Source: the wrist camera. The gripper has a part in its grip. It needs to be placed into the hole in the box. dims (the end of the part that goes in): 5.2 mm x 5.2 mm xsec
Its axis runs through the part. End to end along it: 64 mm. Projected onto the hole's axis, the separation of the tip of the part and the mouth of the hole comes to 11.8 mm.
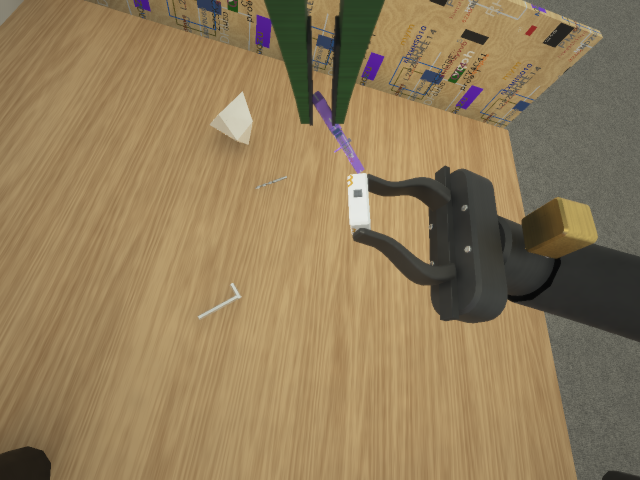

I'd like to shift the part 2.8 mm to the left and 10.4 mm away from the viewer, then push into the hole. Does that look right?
No. That move goes the wrong way. Swing the part's rear end 15 degrees to the right, pivoting on its tip. Roll it 25 degrees clockwise, as seen from its rear end. Move the part 2.8 mm to the left and 10.4 mm toward the viewer. Then guide it straight in.

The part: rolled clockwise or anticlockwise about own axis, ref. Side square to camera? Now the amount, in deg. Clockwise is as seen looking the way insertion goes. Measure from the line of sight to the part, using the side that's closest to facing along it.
Can't tell exactly from this view: somewhere between 7 degrees clockwise and 28 degrees anticlockwise. A closer look or another angle would help.

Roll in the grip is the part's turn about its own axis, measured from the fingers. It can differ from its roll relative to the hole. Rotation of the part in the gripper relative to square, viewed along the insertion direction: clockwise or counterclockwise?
Counterclockwise
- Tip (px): (359, 169)
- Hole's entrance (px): (357, 193)
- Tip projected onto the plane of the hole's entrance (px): (360, 179)
